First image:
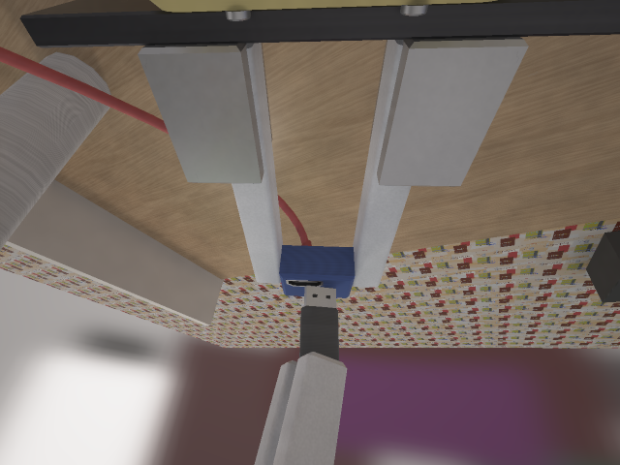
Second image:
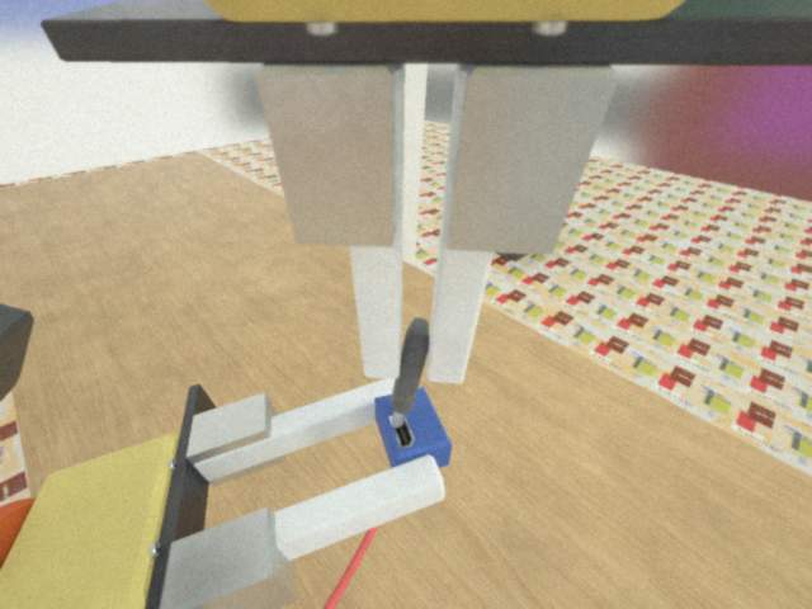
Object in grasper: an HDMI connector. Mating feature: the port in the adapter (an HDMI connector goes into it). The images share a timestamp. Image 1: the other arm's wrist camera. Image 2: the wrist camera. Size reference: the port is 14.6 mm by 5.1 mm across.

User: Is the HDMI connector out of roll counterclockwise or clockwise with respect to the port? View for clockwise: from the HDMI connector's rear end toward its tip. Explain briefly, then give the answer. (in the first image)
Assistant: Across its tip, its midline runs from (304, 286) to (333, 289)
Matched to the port, that would run from (303, 287) to (335, 287)
So it's rolled about 22° clockwise
Final answer: clockwise
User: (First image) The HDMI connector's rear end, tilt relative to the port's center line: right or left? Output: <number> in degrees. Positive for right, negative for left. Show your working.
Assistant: Tip at (319, 287)
20 mm back along its center line: (319, 335)
If it were straight, that would be at (318, 333)
The difference has a component of 1.2 px right
At about 2.43 px/mm, that's 1.2 / 2.43 = 0.5 mm
Its rear end leans asin(0.5 / 20) = 1° that way, so its tip points left
Final answer: 1
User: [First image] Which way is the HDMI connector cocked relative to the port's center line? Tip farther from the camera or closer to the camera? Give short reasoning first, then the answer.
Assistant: If it were straight, the HDMI connector would be seen about 68° from end-on
It's seen about 78° from end-on
Its rear end leans 78 - 68 = 10° farther from the camera, so its tip points closer to the camera
Final answer: closer
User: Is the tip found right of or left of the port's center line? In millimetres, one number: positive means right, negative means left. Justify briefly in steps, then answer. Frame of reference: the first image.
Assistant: Tip at (319, 287), port at (304, 283)
Gap along the axis ≈ 1.5 mm
Pushed straight in, it lands at (319, 284)
Its miss has a component of 15.1 px right
Scale that way ≈ 2.23 px/mm
Offset = 15.1 / 2.23 = 6.8 mm
Final answer: 6.8
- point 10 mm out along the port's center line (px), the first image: (303, 305)
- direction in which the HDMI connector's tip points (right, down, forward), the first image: [0.03, -0.92, 0.39]
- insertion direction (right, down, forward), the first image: [0.06, -0.84, 0.54]
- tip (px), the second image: (398, 415)
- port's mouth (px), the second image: (402, 430)
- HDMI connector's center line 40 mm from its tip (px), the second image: (417, 340)
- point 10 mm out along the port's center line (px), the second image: (403, 414)
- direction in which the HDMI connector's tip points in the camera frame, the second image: [-0.16, 0.85, 0.50]
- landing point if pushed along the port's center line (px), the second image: (398, 417)
